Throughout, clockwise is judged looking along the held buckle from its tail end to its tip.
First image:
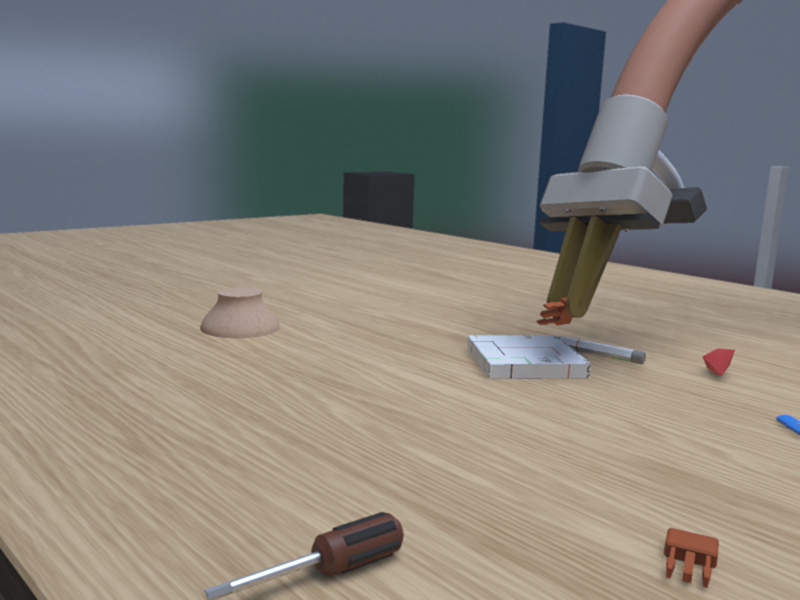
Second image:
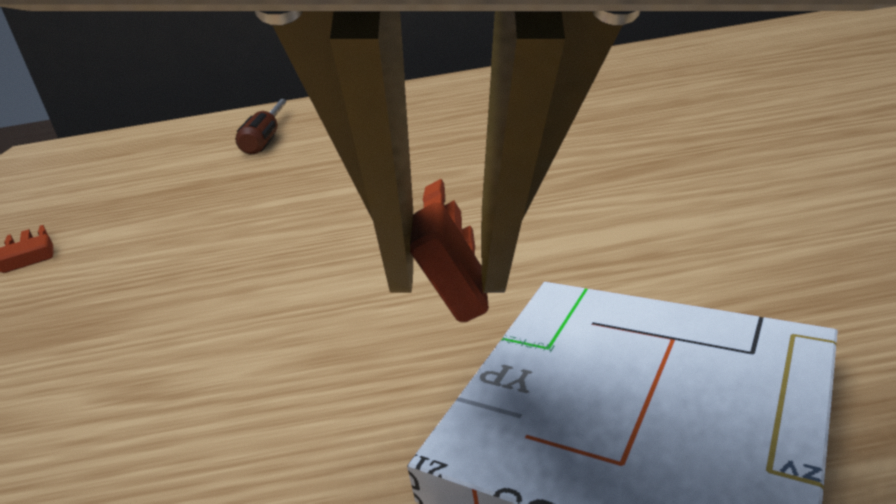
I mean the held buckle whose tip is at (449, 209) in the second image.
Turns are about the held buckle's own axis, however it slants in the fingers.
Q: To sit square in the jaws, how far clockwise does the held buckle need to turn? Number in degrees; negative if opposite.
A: 30
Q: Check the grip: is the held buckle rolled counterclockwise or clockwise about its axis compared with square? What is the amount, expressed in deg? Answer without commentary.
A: counterclockwise, 30°
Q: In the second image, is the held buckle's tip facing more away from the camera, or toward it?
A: away
